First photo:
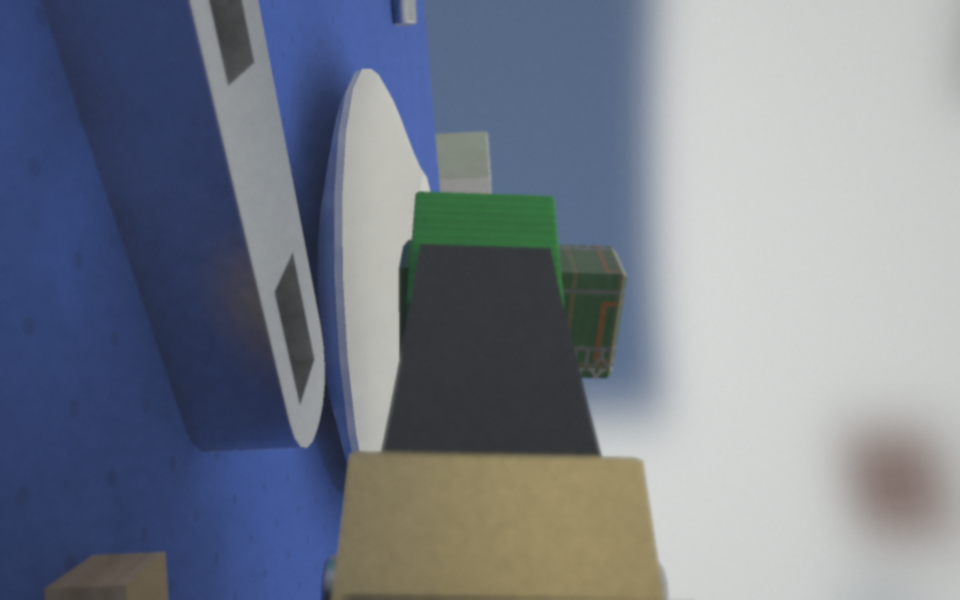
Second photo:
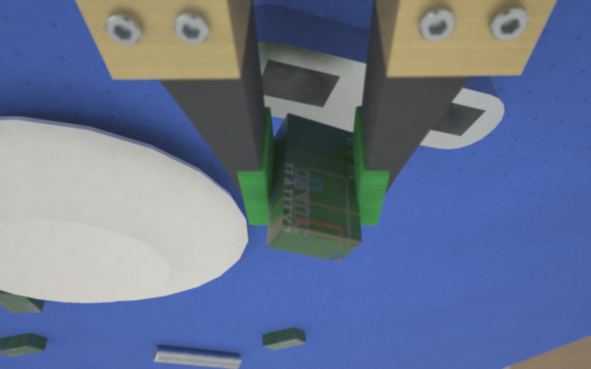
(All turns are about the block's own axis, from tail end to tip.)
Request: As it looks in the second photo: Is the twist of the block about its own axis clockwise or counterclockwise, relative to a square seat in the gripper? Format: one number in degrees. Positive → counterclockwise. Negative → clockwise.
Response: -23.9
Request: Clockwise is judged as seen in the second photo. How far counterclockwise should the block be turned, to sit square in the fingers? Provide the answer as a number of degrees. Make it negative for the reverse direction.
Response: 23.9
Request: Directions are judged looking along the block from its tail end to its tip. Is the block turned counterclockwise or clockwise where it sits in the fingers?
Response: Clockwise
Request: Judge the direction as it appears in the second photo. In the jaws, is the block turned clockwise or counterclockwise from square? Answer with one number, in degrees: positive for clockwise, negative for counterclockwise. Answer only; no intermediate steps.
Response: 23.9
